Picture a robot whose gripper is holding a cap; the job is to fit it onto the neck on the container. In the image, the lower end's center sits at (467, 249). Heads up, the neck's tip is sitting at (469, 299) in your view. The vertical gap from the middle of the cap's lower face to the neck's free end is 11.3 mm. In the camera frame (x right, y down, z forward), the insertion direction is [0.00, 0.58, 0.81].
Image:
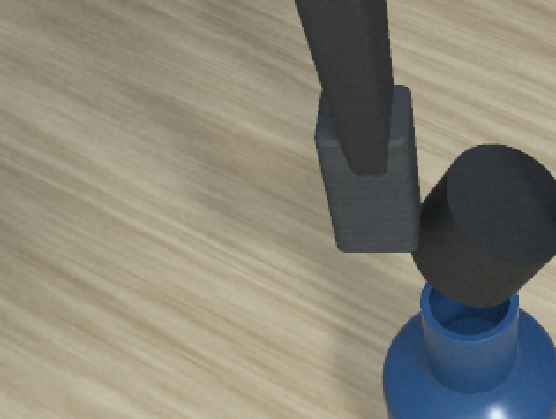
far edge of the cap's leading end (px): (468, 195)
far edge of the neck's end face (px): (468, 258)
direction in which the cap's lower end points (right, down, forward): [-0.44, 0.47, 0.77]
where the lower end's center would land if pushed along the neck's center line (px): (469, 293)
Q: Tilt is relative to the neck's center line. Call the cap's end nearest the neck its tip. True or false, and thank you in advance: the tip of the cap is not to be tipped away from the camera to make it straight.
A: True
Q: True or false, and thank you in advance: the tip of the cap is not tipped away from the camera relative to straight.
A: False
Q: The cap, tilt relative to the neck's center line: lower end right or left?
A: left
